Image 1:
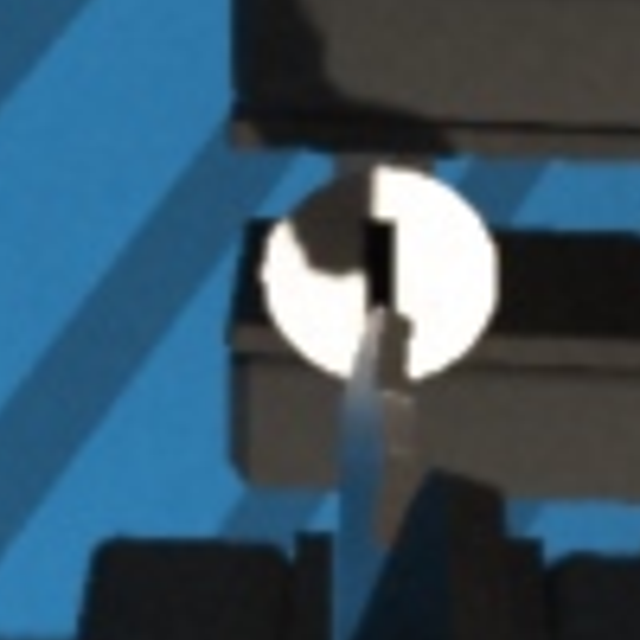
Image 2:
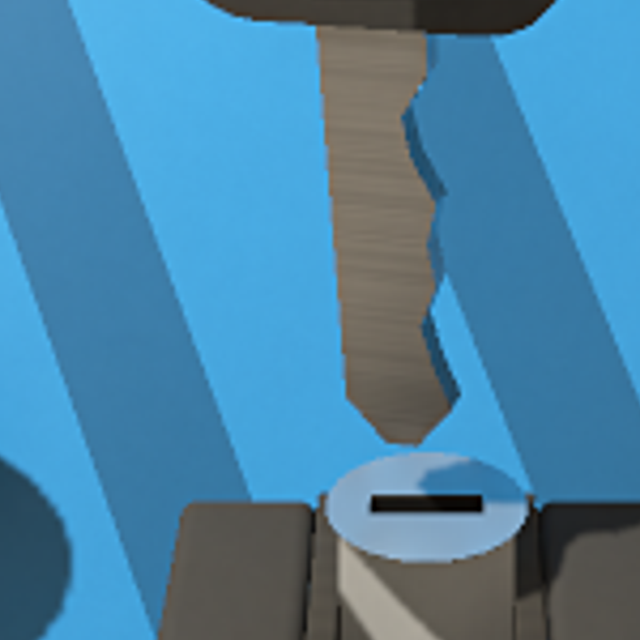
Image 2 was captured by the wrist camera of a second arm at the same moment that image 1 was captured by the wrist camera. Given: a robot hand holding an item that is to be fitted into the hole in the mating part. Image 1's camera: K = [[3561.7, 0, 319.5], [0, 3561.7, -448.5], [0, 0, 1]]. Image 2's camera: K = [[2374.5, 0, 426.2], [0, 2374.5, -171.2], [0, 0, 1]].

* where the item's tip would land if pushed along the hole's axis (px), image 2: (406, 505)
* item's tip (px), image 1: (377, 336)
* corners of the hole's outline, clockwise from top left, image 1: (362, 216), (400, 217), (398, 334), (360, 333)
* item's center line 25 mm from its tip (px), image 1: (381, 597)
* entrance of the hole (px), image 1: (380, 275)
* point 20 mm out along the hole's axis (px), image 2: (426, 222)
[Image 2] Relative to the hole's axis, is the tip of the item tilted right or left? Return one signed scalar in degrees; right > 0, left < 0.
3.6
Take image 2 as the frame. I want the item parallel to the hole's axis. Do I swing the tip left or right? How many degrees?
left, 3.6°
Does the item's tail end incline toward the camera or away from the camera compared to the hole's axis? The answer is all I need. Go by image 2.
toward
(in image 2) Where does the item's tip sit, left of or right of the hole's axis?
left
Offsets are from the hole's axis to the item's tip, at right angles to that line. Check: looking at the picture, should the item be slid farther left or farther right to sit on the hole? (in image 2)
Farther right
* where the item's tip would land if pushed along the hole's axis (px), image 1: (379, 295)
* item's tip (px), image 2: (406, 436)
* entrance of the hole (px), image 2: (426, 505)
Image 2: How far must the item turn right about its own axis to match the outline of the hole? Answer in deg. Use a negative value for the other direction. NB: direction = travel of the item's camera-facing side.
18.8
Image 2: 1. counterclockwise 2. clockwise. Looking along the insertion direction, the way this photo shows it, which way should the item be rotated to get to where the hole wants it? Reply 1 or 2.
1
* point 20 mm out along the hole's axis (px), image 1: (371, 447)
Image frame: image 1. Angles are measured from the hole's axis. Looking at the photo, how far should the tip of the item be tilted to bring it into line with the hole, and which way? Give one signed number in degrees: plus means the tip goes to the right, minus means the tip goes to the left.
1.9°
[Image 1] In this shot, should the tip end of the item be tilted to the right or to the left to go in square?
It should be tilted to the right.
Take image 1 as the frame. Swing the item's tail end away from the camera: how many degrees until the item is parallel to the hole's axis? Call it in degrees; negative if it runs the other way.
-3.5
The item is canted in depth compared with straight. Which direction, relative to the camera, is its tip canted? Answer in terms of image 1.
Toward the camera
